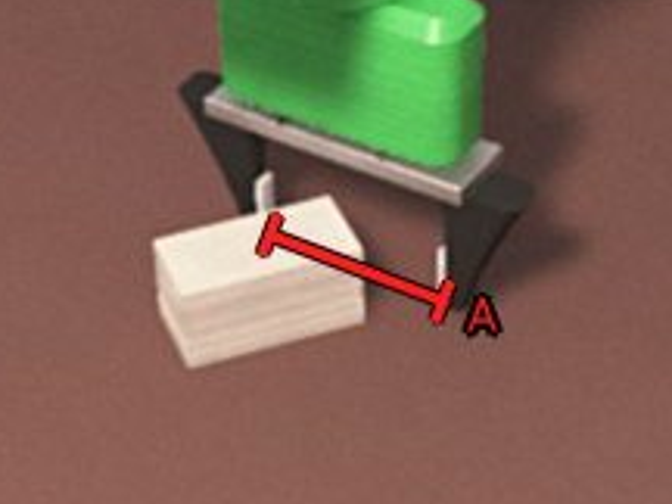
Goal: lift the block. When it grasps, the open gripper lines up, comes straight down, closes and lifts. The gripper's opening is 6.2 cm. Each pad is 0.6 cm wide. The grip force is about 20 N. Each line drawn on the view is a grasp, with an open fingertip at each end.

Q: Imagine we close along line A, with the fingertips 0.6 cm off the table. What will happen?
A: It slips out as the fingers close.
